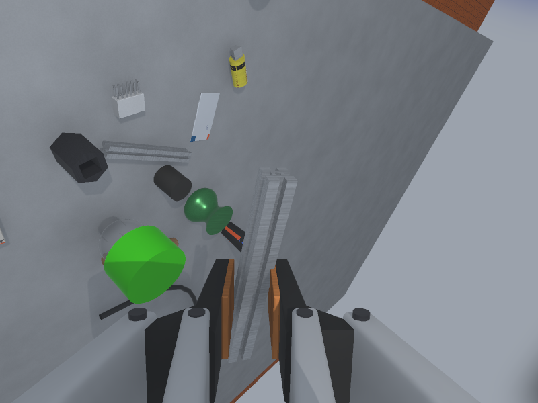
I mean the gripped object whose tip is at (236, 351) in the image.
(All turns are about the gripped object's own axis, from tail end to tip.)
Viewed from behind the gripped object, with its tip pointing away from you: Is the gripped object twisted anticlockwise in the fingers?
yes

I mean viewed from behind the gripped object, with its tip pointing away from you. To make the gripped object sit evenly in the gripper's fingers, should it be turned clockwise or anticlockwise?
clockwise

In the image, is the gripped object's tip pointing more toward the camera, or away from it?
away
